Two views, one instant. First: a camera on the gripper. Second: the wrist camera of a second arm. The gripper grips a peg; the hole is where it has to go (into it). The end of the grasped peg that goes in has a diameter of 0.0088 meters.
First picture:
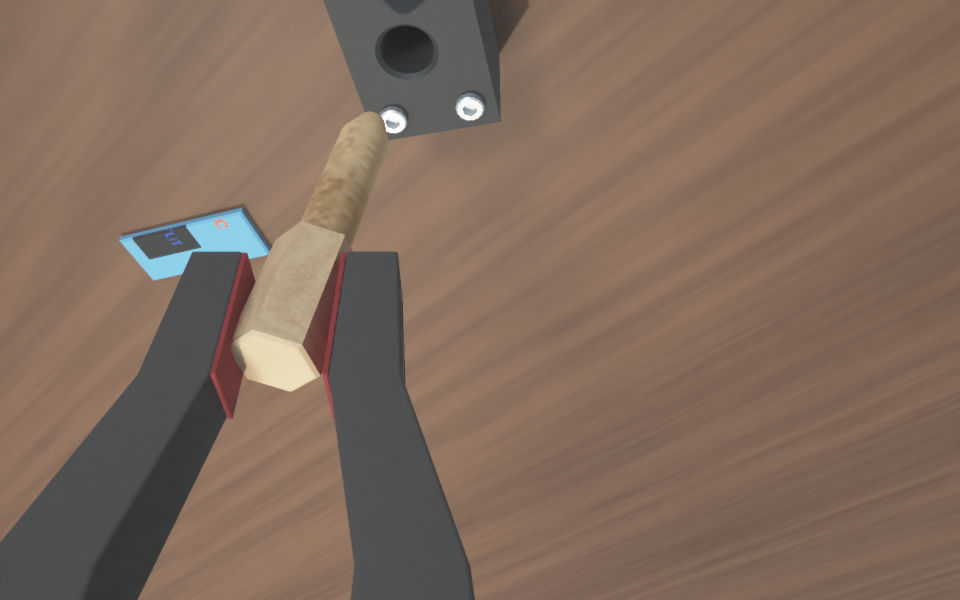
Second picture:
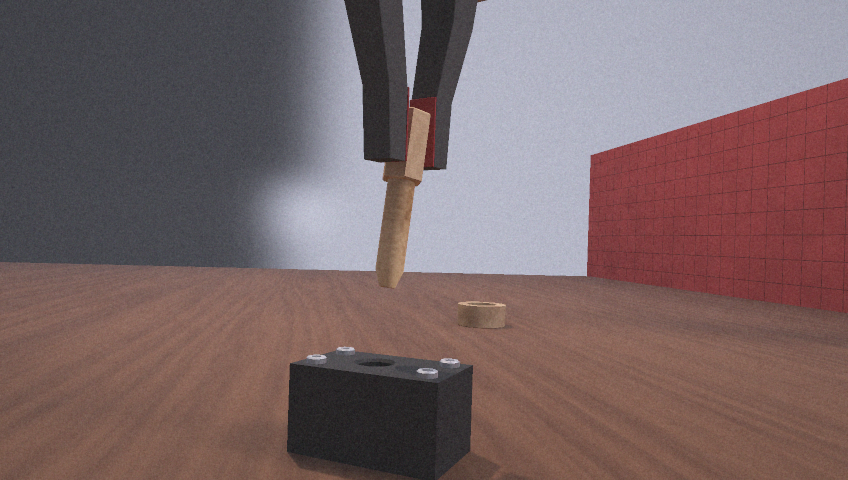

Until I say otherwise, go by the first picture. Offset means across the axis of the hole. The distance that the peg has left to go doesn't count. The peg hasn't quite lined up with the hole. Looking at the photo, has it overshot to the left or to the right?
It has overshot to the left.

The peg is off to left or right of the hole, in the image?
Left

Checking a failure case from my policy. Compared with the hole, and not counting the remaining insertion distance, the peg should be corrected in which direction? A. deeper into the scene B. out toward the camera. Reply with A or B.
B

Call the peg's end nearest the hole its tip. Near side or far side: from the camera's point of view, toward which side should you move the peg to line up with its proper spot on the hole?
Near side

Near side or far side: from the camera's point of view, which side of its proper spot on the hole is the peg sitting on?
Far side

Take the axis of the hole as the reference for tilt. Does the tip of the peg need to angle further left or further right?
Further left

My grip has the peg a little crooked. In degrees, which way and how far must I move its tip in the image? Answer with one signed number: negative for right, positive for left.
9°

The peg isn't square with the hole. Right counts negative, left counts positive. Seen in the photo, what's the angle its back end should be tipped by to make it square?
-9°
